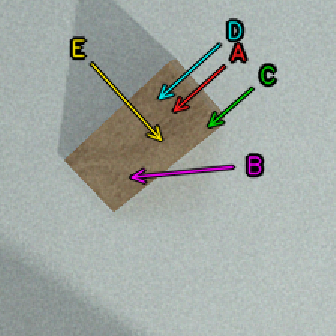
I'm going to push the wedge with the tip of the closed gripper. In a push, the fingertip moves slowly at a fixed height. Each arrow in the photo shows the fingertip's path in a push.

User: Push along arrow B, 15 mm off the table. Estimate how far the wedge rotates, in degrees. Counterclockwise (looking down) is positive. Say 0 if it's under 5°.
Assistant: -15
